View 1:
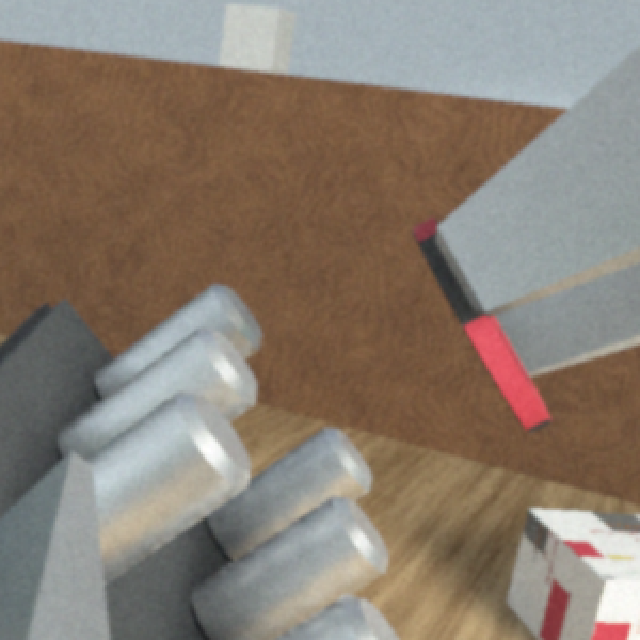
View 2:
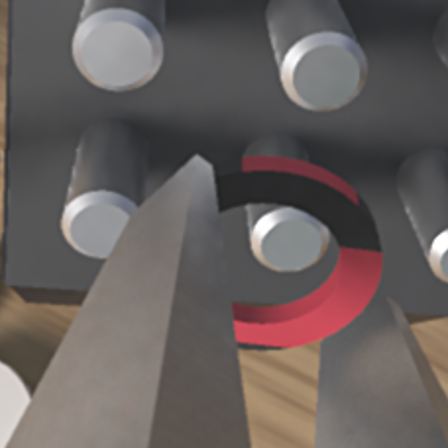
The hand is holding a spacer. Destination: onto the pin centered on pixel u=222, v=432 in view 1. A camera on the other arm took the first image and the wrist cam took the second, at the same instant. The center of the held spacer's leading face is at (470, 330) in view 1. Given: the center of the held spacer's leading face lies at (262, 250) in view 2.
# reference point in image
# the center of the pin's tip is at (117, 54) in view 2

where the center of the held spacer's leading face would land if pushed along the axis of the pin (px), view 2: (246, 143)
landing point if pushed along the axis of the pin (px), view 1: (290, 454)
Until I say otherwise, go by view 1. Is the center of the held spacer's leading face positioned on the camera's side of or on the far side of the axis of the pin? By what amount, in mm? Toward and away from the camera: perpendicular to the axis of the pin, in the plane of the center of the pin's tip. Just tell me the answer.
32.1 mm to the far side
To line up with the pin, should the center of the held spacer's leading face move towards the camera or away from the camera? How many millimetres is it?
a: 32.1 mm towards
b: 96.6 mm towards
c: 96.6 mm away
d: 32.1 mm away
a
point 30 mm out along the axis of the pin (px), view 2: (104, 124)
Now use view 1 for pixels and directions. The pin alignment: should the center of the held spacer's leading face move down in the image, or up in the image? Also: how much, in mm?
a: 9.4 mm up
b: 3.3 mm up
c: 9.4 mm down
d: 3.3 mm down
a
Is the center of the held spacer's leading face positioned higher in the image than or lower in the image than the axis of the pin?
lower
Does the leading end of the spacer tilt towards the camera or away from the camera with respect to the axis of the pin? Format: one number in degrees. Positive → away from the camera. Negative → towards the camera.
2
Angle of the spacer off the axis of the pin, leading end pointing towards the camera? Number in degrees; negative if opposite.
-2
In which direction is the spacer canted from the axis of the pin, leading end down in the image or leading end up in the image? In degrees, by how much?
6° up
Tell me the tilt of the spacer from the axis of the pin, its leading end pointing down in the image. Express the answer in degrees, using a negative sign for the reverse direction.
-6
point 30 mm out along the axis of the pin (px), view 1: (386, 315)
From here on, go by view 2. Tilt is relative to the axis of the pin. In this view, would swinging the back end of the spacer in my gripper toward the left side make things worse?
Yes
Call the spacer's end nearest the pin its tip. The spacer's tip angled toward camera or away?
toward
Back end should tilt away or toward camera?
toward
